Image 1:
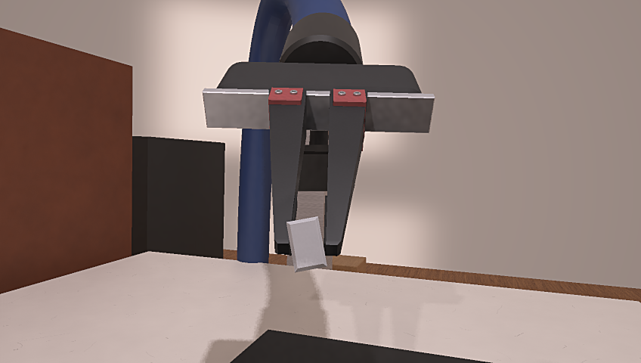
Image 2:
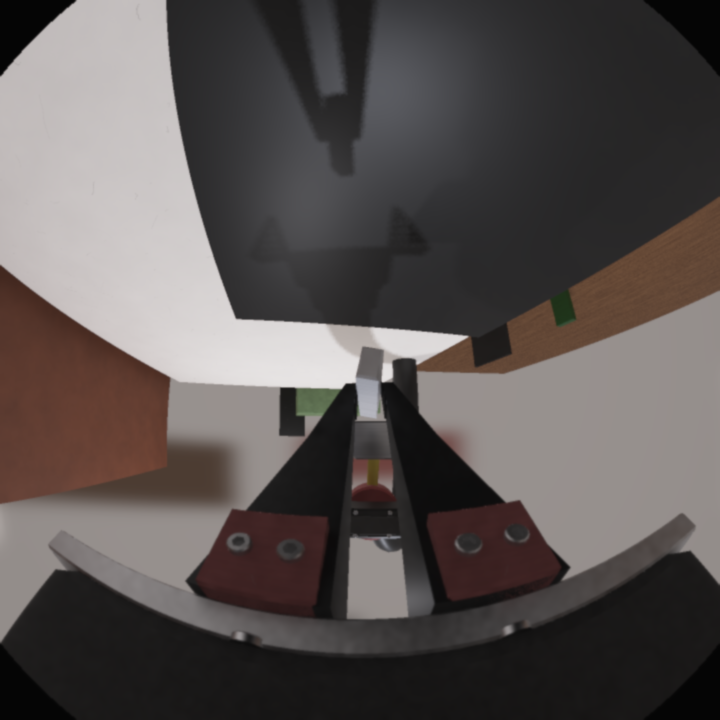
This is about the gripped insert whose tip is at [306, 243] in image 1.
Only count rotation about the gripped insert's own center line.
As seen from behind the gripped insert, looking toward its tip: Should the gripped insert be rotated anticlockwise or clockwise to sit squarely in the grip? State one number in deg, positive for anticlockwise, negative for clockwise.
12
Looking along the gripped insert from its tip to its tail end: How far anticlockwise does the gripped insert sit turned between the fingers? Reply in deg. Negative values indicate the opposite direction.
12
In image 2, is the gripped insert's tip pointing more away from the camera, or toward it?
Away
